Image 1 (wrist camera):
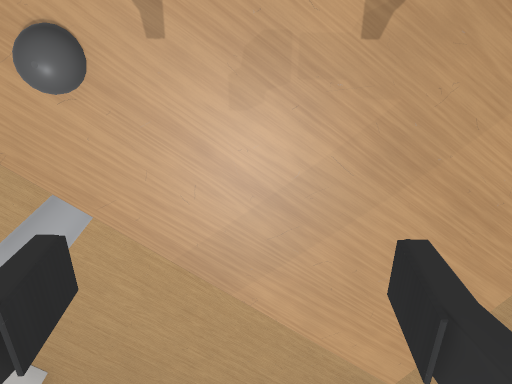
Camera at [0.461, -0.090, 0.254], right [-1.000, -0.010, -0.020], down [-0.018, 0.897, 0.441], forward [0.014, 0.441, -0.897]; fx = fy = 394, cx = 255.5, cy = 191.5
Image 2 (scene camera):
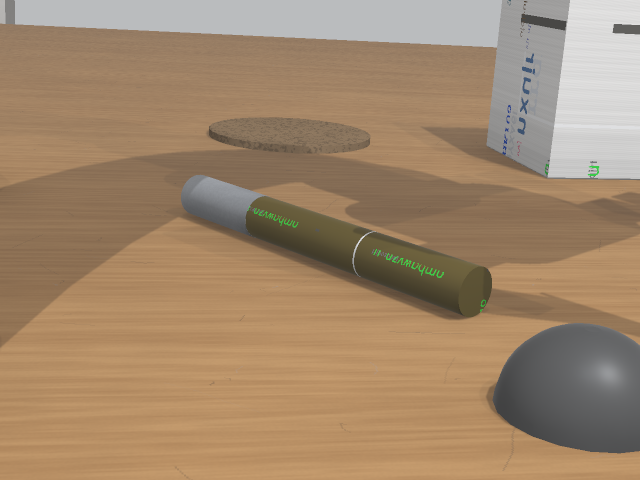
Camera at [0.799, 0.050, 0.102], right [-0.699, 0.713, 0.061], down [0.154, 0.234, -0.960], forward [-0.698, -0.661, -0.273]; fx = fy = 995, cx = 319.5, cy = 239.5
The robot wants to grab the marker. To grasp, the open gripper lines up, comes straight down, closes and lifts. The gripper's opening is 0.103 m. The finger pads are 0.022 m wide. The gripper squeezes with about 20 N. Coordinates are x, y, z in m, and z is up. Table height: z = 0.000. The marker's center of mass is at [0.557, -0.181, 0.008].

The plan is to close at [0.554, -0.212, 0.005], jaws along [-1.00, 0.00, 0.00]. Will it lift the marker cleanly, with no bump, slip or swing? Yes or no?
Yes
